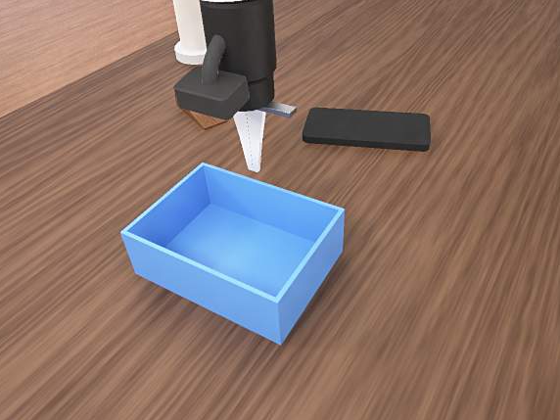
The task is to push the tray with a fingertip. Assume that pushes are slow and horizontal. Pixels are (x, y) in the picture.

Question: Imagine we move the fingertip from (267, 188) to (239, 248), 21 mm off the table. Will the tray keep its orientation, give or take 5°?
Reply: Yes
